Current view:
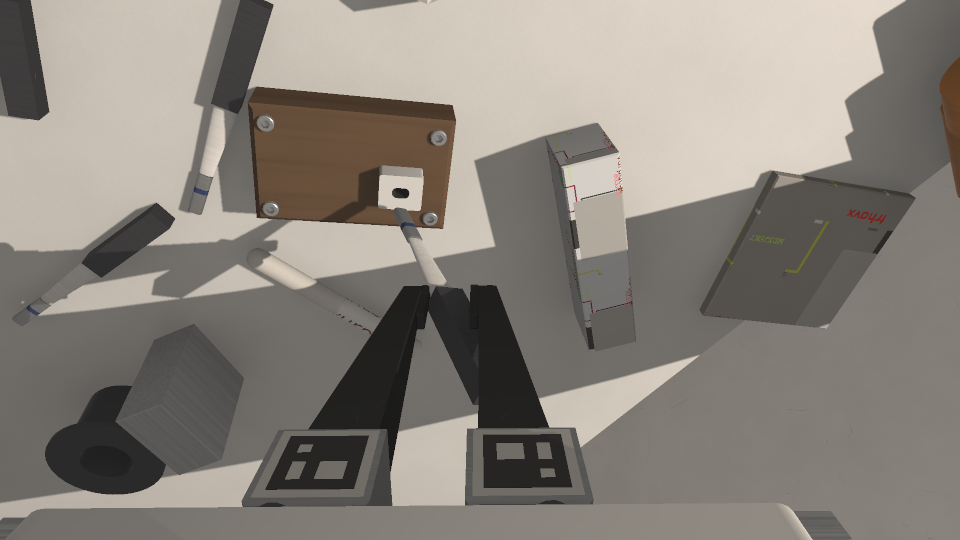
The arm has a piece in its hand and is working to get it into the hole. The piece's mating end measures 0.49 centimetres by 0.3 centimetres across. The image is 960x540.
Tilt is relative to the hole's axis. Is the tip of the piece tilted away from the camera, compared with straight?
No
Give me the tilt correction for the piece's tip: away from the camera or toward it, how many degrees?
Away from the camera, 5°
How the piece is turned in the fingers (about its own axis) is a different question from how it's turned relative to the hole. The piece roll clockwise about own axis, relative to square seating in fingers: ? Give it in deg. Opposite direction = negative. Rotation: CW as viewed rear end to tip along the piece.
26
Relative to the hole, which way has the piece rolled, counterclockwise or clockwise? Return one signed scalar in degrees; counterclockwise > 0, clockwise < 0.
-16
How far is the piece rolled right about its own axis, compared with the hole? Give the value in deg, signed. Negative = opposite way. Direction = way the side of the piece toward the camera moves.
16
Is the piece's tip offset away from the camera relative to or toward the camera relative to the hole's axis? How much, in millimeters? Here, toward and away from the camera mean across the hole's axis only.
away, 3 mm
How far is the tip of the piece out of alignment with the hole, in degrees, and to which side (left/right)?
16 degrees, left
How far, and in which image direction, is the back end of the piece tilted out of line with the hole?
16° to the right
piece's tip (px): (400, 211)
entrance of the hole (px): (400, 193)
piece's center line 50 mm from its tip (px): (450, 310)
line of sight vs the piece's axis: 37°
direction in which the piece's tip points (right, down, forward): [-0.37, -0.61, 0.70]
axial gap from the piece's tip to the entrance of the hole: 7 mm
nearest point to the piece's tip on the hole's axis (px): (400, 203)
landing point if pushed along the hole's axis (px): (399, 201)
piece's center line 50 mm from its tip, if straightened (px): (401, 304)
